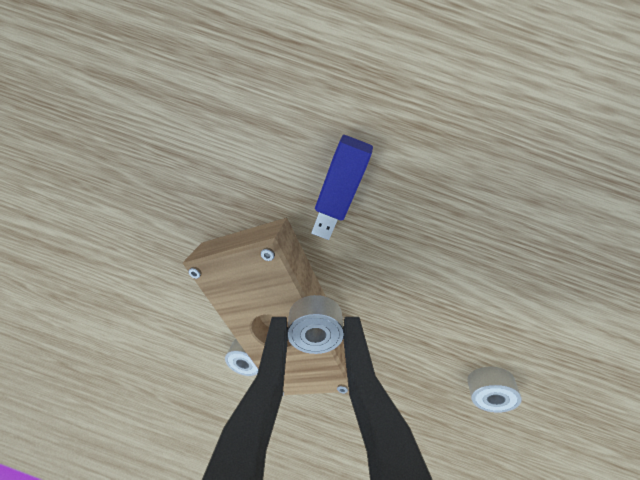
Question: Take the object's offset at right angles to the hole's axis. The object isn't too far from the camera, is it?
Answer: No, it isn't.

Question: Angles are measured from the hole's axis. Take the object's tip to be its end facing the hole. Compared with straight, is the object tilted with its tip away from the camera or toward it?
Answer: It's tilted with its tip away from the camera.

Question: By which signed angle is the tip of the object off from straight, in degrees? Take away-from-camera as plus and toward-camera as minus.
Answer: +4°

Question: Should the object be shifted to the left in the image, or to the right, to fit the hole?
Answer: It should be shifted to the left.

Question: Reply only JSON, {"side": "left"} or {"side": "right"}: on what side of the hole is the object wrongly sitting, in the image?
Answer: {"side": "right"}

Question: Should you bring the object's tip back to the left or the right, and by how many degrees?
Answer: The right, 11°
